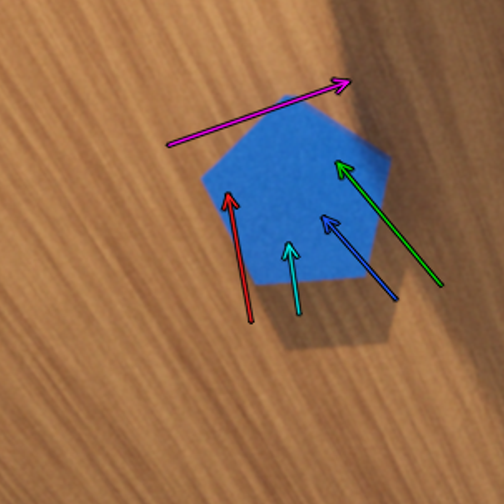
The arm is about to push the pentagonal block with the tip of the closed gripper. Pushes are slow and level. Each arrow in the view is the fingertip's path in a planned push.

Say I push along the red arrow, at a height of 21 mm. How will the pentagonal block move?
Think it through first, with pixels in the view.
The push goes from (251, 321) to (228, 194).
In the view, it goes mostly up.
The center of mass is at (304, 197). Projected to the push's height, it's at (301, 200).
The push's line passes left of the center of mass.
Pushing up, left of the center of mass, turns it clockwise.
Answer: It slides, and turns clockwise by about 40° (seen from above).
